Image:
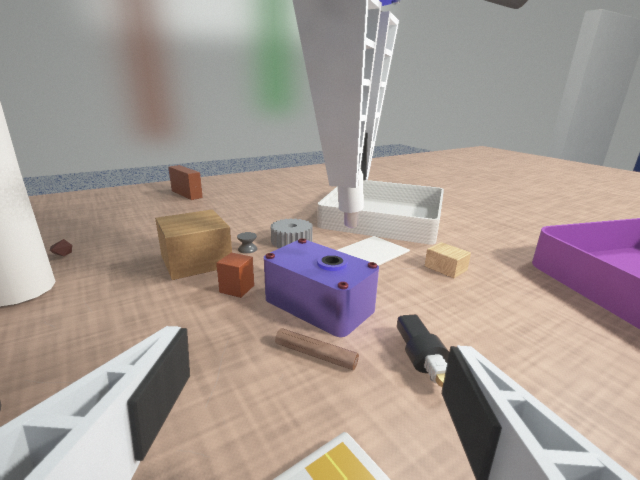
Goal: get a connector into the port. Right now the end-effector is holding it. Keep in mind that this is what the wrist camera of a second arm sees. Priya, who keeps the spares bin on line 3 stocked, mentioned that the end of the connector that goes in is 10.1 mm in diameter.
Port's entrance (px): (332, 260)
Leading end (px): (351, 225)
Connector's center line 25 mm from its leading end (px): (350, 192)
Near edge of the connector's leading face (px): (351, 228)
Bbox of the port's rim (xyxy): [324, 256, 339, 263]
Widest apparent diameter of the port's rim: 15 px
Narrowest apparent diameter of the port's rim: 7 px
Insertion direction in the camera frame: [-0.02, 0.92, 0.40]
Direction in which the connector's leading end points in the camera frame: [0.07, 0.87, 0.48]
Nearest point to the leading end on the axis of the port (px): (333, 227)
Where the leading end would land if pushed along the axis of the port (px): (349, 258)
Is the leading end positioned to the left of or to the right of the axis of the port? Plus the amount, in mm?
Right, 12.4 mm
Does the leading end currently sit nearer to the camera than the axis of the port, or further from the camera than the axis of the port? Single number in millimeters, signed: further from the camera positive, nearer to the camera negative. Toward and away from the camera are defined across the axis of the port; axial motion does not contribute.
5.0
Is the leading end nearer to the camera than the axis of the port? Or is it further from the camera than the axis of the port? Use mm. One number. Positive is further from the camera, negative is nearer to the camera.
5.0
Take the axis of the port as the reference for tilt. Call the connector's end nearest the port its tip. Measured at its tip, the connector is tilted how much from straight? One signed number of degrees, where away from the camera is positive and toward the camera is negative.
+5.8°
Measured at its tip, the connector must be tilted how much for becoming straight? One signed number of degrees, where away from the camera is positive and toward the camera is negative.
-5.8°
